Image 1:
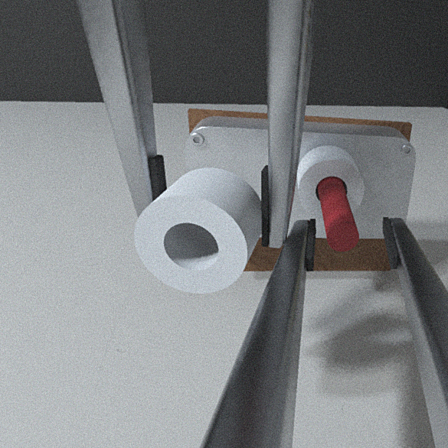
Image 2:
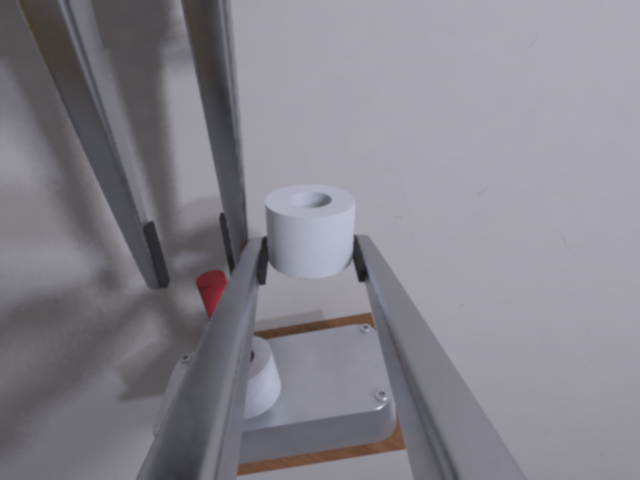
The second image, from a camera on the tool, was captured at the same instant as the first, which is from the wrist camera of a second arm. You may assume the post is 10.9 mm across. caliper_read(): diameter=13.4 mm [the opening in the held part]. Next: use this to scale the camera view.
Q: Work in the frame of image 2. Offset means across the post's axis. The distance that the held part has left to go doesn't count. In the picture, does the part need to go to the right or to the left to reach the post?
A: It needs to go to the left.
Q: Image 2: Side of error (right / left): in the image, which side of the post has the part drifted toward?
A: Right
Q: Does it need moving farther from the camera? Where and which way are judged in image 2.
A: Yes.
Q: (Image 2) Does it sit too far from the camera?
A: No.
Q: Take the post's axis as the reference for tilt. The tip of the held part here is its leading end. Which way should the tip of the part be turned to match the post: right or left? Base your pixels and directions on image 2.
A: Right
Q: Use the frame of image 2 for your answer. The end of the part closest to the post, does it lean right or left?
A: It leans left.
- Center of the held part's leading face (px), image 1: [216, 212]
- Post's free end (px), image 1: [343, 237]
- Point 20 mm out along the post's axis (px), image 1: [351, 269]
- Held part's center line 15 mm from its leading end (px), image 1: [198, 237]
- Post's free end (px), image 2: [210, 277]
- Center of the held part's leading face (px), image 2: [310, 256]
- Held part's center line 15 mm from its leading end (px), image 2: [310, 215]
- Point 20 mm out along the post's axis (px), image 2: [193, 229]
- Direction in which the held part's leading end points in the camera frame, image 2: [0.00, 0.89, 0.46]
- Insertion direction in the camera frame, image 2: [0.16, 0.87, 0.46]
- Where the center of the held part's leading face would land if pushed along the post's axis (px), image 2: [314, 277]
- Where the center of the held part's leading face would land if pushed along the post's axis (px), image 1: [220, 201]
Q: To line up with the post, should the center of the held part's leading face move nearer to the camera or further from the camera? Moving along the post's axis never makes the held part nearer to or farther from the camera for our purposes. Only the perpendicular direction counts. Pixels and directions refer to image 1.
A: Further
